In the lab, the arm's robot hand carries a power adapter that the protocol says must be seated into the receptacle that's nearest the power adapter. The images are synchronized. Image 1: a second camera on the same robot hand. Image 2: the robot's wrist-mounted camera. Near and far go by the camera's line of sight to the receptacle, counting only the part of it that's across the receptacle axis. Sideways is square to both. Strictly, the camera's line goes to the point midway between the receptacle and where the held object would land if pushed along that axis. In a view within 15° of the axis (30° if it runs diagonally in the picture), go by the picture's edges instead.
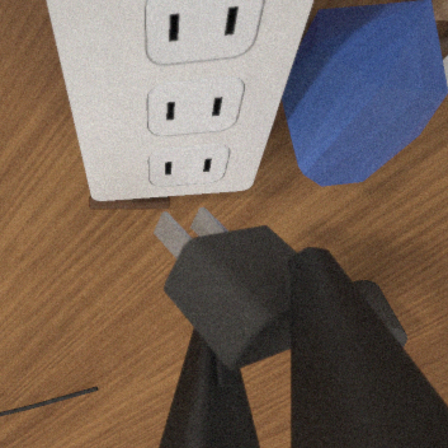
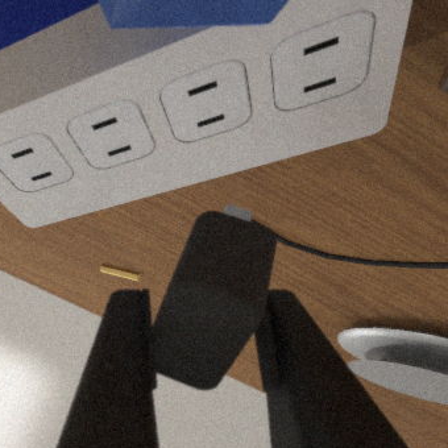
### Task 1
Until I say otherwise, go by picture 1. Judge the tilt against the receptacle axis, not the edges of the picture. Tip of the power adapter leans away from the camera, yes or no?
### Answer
Yes

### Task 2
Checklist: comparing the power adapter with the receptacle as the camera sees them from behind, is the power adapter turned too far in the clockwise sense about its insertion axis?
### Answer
Yes

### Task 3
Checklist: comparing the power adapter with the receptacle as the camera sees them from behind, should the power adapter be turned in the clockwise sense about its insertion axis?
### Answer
No

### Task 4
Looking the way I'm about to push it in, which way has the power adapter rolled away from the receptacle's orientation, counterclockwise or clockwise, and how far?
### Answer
Clockwise, 28.3°.

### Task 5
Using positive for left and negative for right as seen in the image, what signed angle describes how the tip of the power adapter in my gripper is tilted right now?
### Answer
32.0°

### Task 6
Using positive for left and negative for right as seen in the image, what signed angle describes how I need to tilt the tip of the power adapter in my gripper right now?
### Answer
-32.0°

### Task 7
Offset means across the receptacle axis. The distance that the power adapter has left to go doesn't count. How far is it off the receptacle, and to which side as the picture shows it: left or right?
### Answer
6.3 mm to the left

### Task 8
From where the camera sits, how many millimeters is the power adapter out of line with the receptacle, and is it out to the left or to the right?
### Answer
6.3 mm, to the left
